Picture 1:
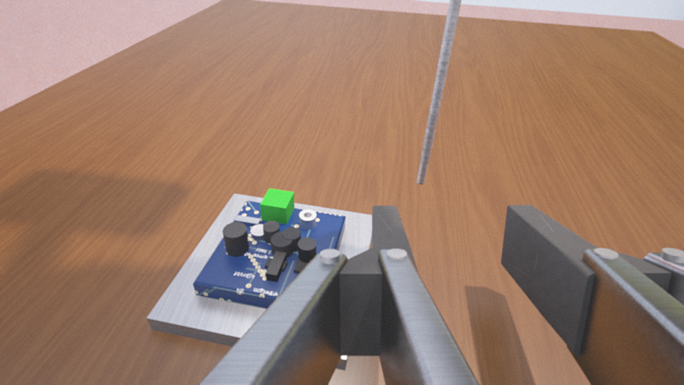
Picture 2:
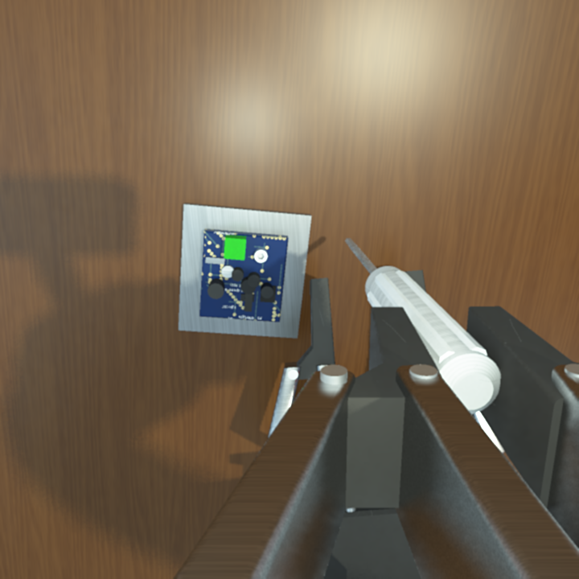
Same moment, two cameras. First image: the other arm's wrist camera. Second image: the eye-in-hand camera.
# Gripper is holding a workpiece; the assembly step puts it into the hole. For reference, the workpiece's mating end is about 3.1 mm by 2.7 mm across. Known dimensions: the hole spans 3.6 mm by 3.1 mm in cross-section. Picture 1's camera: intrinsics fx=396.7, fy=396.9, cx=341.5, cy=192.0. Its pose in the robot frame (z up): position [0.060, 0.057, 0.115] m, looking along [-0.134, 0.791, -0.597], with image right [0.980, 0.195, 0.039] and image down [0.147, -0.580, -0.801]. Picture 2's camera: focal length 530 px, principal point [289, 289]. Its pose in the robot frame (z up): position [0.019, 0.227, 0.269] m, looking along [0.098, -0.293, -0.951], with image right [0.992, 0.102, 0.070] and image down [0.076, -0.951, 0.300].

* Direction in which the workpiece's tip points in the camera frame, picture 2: [-0.07, -0.30, 0.95]
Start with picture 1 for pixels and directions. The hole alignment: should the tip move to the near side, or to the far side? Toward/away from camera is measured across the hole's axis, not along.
Near side
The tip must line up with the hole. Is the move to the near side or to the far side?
Near side
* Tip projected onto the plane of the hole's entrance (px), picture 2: [343, 235]
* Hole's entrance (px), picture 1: [307, 214]
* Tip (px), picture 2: [348, 240]
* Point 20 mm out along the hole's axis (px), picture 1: [307, 169]
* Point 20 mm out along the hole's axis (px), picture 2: [261, 267]
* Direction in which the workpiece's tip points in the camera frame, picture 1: [-0.04, 0.80, 0.60]
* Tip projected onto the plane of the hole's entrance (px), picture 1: [415, 208]
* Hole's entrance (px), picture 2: [260, 256]
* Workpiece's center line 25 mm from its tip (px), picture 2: [358, 253]
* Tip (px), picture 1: [420, 182]
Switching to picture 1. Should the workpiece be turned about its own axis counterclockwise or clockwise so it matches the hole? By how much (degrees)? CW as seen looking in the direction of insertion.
Can't tell exactly from this view: probably between 21° clockwise and 17° counterclockwise. A closer look or another angle would help.
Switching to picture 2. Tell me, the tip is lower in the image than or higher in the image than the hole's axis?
Higher
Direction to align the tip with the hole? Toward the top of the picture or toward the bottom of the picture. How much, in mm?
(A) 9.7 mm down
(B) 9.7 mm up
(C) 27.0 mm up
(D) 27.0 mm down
A
